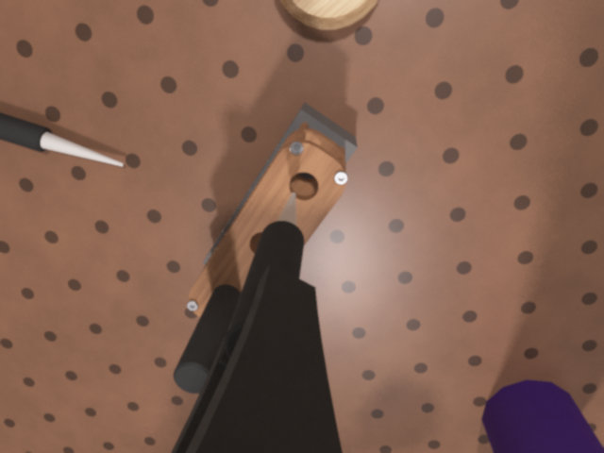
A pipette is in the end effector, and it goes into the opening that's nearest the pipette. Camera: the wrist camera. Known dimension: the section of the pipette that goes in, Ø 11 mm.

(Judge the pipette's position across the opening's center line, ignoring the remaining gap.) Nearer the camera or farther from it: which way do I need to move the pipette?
Nearer the camera.
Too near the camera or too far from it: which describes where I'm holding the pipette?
Too far from it.
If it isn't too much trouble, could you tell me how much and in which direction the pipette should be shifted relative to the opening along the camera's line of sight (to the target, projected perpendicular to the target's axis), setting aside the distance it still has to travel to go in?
4.4 mm toward the camera
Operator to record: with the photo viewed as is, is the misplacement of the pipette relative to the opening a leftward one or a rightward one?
Leftward
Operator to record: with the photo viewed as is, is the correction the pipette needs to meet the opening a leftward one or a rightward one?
Rightward
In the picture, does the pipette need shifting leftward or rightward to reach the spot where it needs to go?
It needs shifting rightward.
